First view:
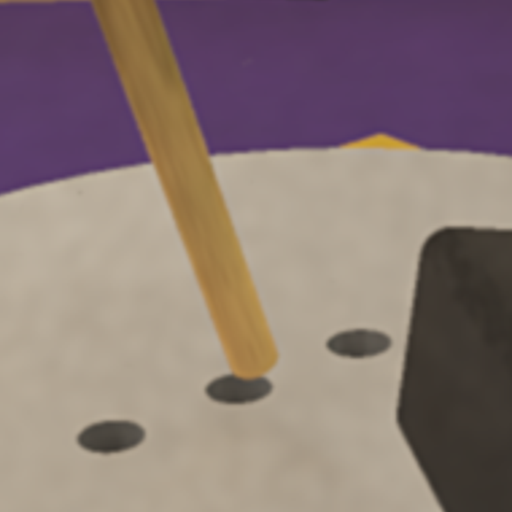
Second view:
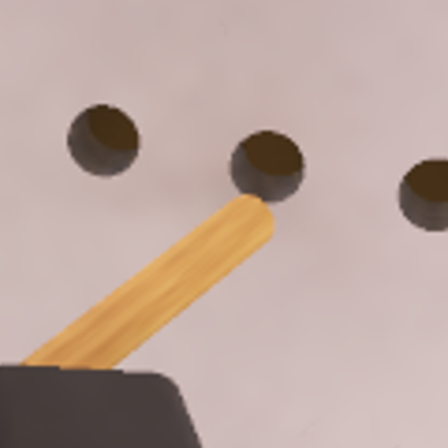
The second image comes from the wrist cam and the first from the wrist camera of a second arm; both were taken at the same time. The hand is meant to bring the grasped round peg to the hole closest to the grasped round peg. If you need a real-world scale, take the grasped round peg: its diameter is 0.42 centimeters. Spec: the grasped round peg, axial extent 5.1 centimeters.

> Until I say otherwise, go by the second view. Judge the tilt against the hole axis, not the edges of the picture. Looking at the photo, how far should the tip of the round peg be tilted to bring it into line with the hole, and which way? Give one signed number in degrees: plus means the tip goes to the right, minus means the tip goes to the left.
-17°

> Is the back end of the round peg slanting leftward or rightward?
It slants leftward.

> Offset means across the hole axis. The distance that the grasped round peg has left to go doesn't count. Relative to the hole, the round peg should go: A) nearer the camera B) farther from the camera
A

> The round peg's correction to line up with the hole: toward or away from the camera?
Toward

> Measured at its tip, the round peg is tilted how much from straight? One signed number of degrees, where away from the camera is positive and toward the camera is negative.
-15°

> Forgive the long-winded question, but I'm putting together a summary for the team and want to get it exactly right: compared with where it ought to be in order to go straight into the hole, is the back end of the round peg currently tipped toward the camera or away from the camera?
Away
